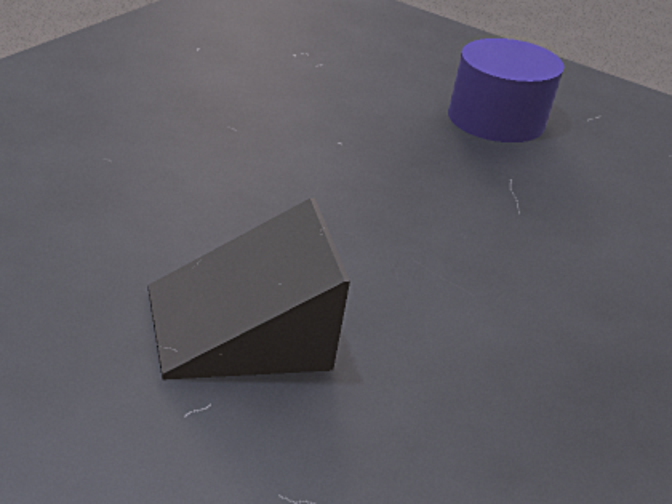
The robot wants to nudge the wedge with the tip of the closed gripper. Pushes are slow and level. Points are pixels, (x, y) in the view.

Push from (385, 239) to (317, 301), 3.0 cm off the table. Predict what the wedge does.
It slides, and turns clockwise by about 20° (seen from above).
